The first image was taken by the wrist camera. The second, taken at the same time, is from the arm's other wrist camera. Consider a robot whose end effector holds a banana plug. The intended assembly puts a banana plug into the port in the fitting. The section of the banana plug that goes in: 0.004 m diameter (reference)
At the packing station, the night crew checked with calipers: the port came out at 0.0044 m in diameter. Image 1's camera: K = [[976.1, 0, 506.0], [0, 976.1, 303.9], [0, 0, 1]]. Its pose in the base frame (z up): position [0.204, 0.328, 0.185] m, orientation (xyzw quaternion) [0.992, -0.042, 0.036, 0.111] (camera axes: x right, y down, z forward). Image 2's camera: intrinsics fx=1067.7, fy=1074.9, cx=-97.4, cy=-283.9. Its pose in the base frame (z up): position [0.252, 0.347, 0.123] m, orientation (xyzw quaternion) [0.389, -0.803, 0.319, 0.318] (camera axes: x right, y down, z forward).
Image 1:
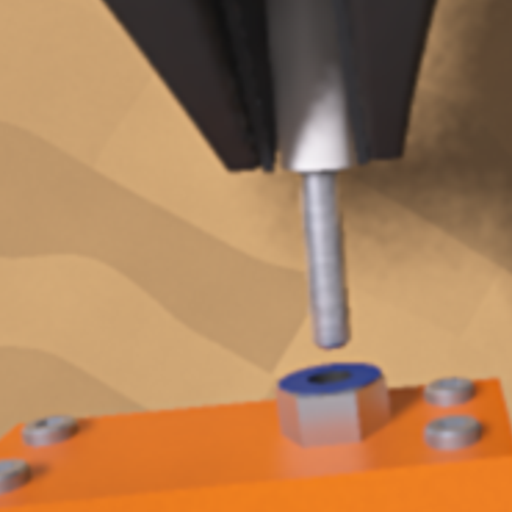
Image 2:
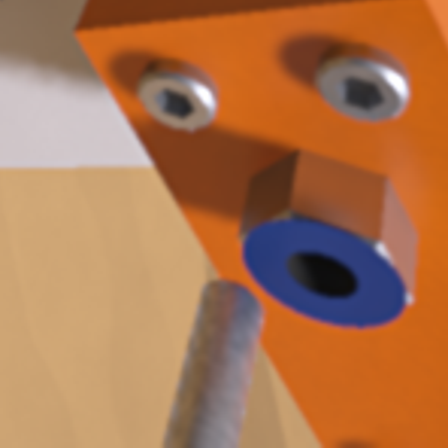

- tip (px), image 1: (332,345)
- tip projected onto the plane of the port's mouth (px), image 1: (334,361)

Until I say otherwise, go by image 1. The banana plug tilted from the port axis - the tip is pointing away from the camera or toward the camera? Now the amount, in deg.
away, 0.6°
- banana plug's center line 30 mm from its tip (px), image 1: (308,38)
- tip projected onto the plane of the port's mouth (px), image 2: (238,272)

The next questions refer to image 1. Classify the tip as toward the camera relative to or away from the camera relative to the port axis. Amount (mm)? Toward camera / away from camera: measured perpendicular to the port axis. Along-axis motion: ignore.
away, 5.6 mm

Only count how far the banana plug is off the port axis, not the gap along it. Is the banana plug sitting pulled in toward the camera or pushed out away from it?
Pushed out away from the camera, 5.6 mm.
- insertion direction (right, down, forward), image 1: [0.08, 0.97, 0.22]

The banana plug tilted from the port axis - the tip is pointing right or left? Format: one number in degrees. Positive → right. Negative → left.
-2.3

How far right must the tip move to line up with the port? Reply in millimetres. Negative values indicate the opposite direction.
-0.6

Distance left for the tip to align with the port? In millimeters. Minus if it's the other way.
0.6
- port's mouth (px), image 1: (330,377)
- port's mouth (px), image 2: (321,274)
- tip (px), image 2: (234,294)
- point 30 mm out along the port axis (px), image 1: (290,55)
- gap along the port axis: 1.6 mm
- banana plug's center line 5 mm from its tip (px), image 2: (217,365)
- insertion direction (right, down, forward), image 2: [0.42, -0.49, 0.76]
